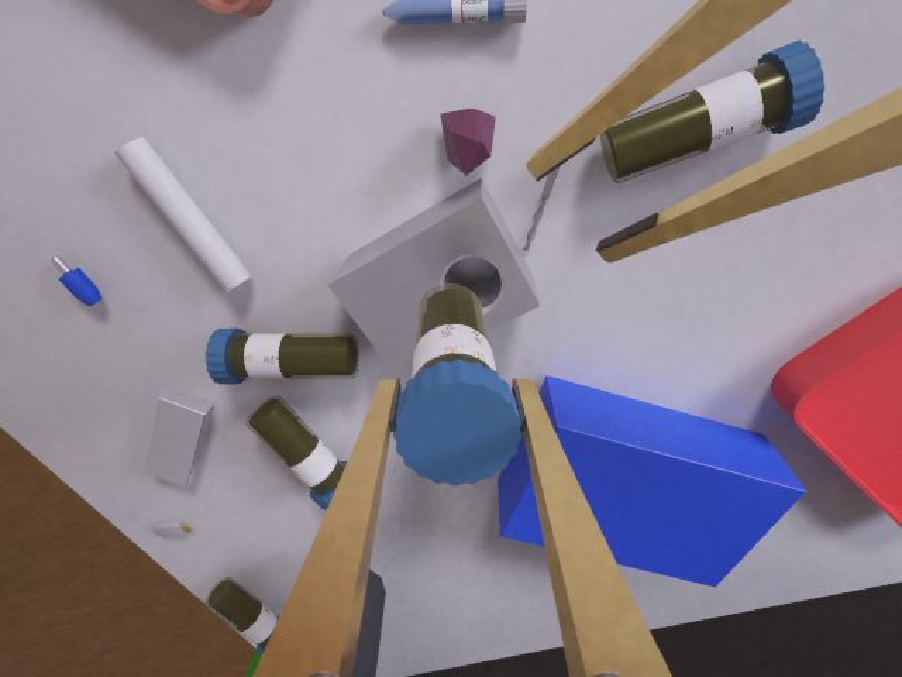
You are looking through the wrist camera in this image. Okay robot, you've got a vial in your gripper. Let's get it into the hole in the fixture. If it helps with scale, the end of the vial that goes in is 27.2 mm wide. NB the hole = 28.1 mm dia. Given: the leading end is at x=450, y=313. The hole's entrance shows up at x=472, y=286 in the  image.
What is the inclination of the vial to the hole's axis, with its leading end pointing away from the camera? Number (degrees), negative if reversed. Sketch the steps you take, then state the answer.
If it were straight, the vial would be seen about 27° from end-on
It's seen about 23° from end-on
Its tail end leans 27 - 23 = 4° toward the camera, so its leading end points away from the camera
Answer: 4
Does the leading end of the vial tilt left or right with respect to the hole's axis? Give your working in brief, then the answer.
Leading end at x=450, y=313
50 mm back along its center line: x=453, y=374
If it were straight, that would be at x=441, y=383
The difference has a component of 11.8 px right
At about 3.08 px/mm, that's 11.8 / 3.08 = 3.8 mm
Its tail end leans asin(3.8 / 50) = 4° that way, so its leading end points left
Answer: Left
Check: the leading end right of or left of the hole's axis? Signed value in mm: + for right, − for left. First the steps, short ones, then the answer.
Leading end at x=450, y=313, hole at x=472, y=286
Gap along the axis ≈ 36.3 mm
Pushed straight in, it lands at x=454, y=279
Its miss has a component of 18.8 px left
Scale that way ≈ 2.07 px/mm
Offset = 18.8 / 2.07 = 9.1 mm
Answer: -9.1
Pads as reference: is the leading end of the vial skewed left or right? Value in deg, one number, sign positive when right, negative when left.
-2
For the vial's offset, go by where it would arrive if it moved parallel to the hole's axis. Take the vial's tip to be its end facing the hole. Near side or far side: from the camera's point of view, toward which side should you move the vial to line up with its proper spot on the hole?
Far side
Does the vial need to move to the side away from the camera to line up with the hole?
Yes
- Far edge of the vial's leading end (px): x=448, y=340
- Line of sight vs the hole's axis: 24°
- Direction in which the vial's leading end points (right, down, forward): [-0.03, -0.44, 0.90]
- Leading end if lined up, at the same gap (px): x=471, y=320
